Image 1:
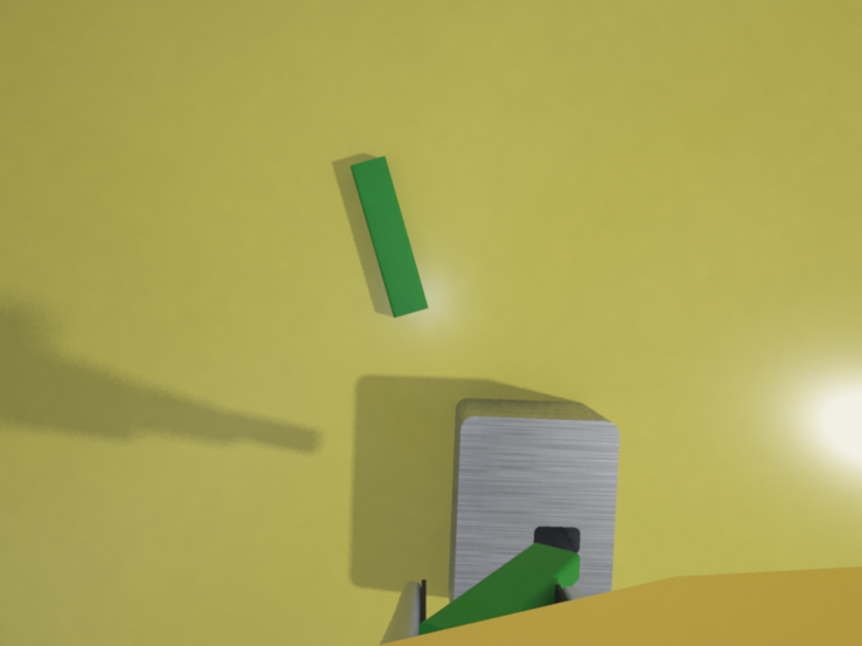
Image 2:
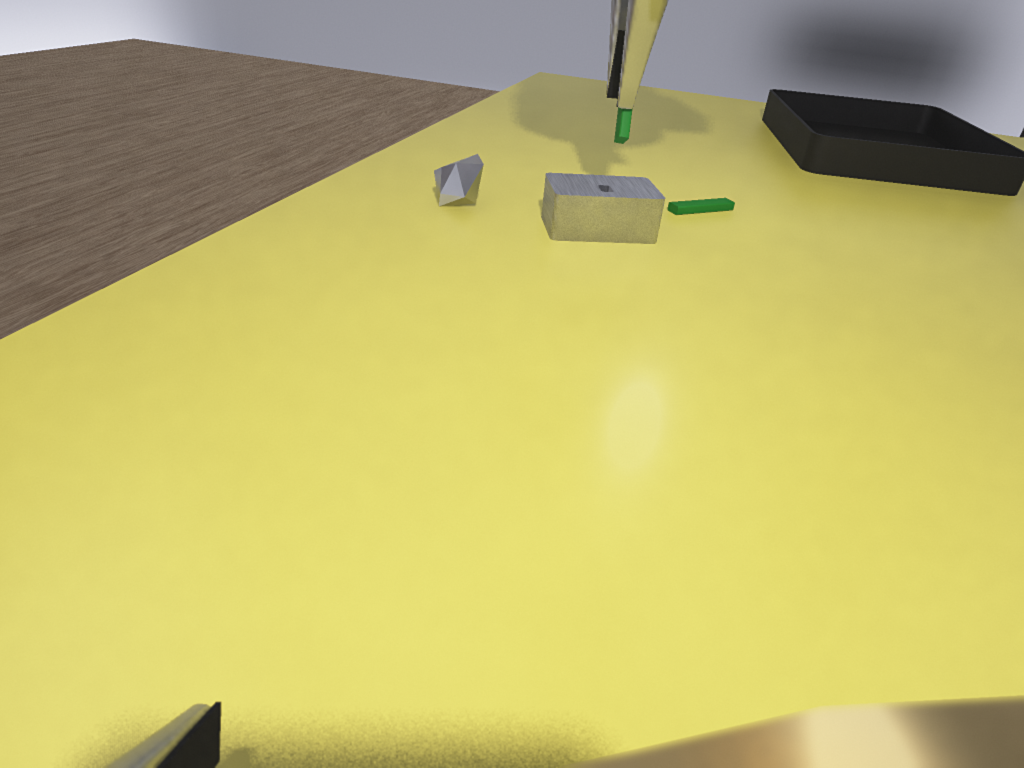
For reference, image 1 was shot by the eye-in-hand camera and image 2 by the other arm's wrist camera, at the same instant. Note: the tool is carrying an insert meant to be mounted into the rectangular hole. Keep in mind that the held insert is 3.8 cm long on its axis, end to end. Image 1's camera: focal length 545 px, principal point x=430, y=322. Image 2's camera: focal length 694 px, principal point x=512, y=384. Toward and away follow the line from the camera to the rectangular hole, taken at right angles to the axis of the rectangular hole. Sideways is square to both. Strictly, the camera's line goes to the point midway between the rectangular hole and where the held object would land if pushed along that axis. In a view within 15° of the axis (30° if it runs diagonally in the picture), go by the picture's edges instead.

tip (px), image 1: x=554, y=561
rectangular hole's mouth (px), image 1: x=556, y=540
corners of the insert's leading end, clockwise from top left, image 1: x=531, y=541, x=580, y=553, x=579, y=582, x=530, y=569
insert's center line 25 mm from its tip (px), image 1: x=496, y=612
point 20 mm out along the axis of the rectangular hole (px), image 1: x=583, y=589
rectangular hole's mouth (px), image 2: x=605, y=188
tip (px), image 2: x=621, y=140
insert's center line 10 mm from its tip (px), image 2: x=623, y=118
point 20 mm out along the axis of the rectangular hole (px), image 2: x=612, y=145
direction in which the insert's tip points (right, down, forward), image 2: [-0.12, 0.99, 0.01]
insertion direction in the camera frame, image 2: [-0.08, 0.84, 0.54]
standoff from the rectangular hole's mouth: 21 mm
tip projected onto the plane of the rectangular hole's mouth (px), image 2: x=614, y=185
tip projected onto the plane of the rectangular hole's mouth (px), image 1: x=531, y=514

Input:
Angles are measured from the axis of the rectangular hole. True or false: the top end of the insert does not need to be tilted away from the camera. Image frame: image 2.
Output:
True

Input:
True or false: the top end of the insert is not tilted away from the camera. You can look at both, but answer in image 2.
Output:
False

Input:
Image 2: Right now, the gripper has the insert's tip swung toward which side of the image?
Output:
Right

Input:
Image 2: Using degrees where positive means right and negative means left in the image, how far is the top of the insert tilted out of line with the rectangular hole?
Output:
-2.0°

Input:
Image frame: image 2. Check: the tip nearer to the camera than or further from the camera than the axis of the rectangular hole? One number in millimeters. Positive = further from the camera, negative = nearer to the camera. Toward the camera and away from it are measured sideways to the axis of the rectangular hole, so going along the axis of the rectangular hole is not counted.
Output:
+7

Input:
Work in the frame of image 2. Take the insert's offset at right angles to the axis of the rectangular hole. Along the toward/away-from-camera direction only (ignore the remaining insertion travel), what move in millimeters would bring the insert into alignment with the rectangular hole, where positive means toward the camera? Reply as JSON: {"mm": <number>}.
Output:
{"mm": 7}

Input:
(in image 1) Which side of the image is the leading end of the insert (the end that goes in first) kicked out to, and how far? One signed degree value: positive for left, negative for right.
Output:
-23.9°

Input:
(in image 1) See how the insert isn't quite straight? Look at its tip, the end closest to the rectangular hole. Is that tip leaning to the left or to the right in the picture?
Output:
Right
